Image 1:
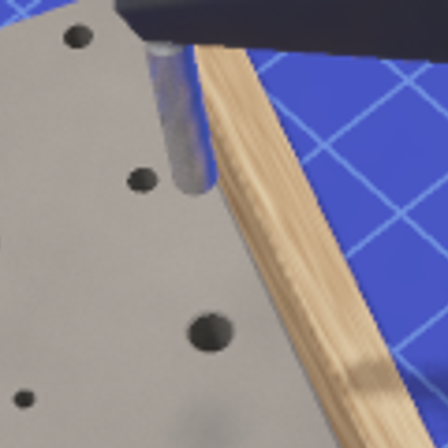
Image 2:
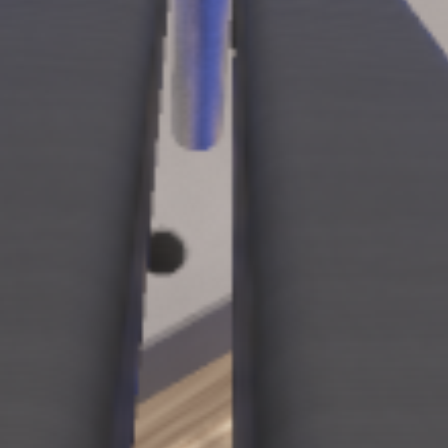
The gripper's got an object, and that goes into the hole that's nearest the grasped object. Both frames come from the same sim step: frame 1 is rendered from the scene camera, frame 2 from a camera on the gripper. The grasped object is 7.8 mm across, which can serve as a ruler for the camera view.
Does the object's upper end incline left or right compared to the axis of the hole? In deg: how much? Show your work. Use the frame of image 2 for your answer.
Bottom at [197, 131]
30 mm back along its center line: [202, 15]
If it were straight, that would be at [219, 18]
The difference has a component of 17.9 px left
At about 7.53 px/mm, that's 17.9 / 7.53 = 2.4 mm
Its upper end leans asin(2.4 / 30) = 5° that way, so its bottom points right
So: 5° left

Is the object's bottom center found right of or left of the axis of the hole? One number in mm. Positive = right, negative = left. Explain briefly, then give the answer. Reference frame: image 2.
Bottom at [197, 131], hole at [162, 251]
Gap along the axis ≈ 44.3 mm
Pushed straight in, it lands at [171, 257]
Its miss has a component of 10.4 px right
Scale that way ≈ 5.68 px/mm
Offset = 10.4 / 5.68 = 1.8 mm
So: +1.8

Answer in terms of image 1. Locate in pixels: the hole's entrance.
[210, 331]

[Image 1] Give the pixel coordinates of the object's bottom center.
[195, 178]

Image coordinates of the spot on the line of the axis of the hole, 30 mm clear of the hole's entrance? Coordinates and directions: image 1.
[196, 235]

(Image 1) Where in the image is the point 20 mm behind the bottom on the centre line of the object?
[182, 111]

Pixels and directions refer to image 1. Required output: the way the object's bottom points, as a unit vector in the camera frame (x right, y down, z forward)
[0.08, 0.31, 0.95]

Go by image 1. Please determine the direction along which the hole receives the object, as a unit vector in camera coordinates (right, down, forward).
[0.06, 0.38, 0.92]

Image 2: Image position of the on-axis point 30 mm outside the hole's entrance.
[177, 170]

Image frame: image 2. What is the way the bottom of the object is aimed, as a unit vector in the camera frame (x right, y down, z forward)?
[-0.06, 0.64, 0.77]

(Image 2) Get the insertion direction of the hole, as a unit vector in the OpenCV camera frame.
[-0.14, 0.63, 0.77]

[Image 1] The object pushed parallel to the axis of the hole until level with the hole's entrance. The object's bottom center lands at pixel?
[217, 324]
